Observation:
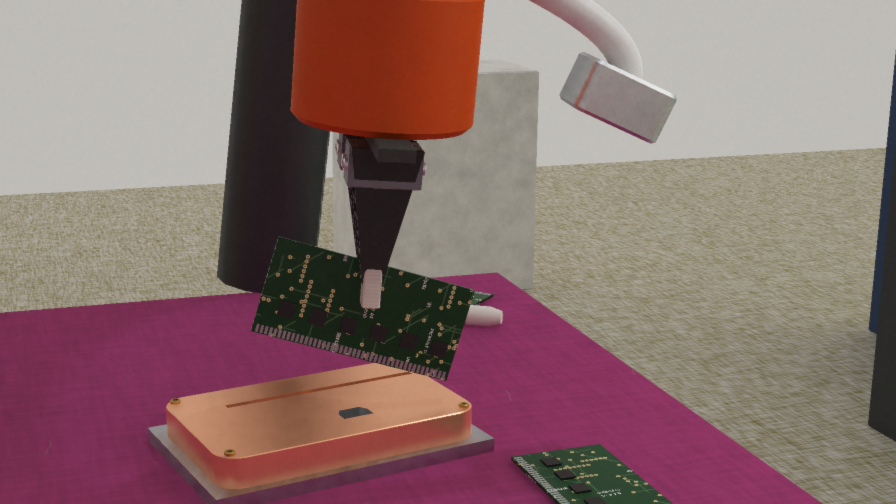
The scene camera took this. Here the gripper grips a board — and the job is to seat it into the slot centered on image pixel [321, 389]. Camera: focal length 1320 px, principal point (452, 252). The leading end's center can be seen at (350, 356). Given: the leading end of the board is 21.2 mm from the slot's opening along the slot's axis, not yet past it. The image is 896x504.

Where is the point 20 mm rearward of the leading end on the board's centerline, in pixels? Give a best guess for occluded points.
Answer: (363, 313)

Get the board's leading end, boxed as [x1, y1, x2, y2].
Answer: [255, 331, 441, 379]

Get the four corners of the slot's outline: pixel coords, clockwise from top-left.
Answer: (226, 405), (407, 371), (411, 373), (229, 407)

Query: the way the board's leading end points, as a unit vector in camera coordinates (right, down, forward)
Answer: [-0.30, 0.95, 0.13]

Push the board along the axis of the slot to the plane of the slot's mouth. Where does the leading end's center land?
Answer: (350, 401)

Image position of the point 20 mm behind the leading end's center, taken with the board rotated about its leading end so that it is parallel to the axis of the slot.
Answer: (349, 312)

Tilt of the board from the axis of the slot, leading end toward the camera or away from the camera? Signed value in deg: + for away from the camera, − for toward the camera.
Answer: -5

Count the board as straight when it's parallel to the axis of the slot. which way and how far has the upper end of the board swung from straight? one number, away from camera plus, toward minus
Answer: +5°

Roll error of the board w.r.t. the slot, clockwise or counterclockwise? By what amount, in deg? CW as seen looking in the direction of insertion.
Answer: Clockwise, 21°

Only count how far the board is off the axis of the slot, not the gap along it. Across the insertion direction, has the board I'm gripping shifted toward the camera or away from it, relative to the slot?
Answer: It has shifted toward the camera.

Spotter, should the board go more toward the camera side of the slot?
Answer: No

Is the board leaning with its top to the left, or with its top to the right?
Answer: Top to the right

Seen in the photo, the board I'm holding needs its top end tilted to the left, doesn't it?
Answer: Yes
